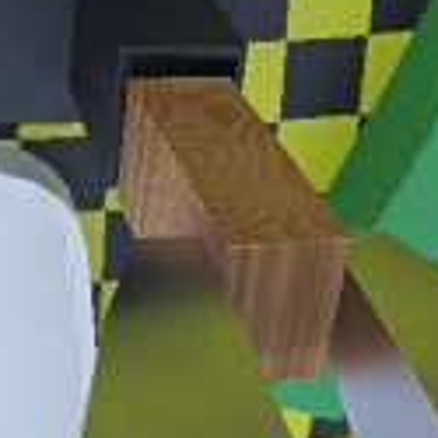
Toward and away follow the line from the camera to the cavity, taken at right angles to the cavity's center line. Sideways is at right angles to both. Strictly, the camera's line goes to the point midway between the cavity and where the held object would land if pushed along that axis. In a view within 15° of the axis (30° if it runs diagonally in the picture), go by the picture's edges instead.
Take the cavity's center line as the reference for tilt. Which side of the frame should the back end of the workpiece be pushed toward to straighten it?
Left

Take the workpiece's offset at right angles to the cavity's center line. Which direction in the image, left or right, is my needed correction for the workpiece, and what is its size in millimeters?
Right, 1.5 mm

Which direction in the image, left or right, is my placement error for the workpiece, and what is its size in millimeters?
Left, 1.5 mm
